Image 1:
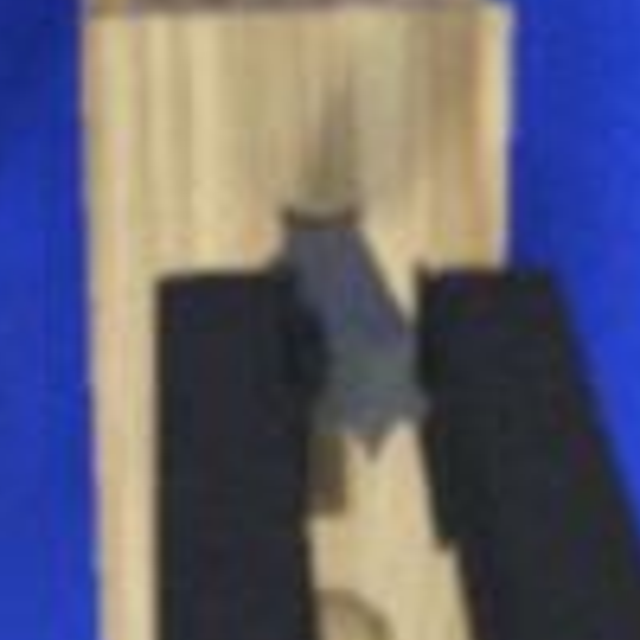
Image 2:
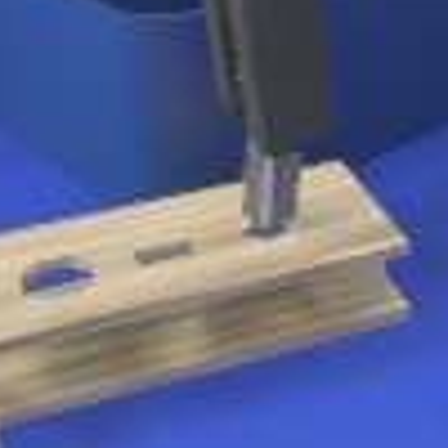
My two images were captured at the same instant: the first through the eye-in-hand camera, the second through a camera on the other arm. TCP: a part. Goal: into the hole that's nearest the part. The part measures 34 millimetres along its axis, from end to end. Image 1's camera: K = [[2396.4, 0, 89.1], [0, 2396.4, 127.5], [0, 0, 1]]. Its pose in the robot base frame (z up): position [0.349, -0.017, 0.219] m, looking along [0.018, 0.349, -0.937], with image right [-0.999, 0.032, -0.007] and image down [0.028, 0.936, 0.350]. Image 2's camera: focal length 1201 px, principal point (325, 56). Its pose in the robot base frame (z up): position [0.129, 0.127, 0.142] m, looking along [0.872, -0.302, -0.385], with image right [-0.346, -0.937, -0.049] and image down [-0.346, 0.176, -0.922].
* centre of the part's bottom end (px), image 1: (317, 265)
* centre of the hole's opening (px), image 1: (321, 255)
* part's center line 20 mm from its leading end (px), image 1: (347, 335)
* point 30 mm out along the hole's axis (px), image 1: (352, 406)
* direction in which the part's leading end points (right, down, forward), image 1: [-0.03, -0.23, 0.97]
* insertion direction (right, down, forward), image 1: [0.01, -0.35, 0.94]
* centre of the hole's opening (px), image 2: (268, 228)
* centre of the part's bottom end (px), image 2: (269, 212)
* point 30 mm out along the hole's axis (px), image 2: (258, 92)
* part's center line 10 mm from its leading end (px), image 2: (272, 168)
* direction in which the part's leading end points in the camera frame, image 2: [-0.08, 0.92, 0.38]
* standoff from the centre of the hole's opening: 3.2 mm
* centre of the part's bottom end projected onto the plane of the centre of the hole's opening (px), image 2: (270, 226)
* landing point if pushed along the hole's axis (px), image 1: (314, 250)
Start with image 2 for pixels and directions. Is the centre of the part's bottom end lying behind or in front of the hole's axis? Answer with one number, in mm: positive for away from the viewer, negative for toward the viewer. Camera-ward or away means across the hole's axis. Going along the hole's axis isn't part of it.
0.7
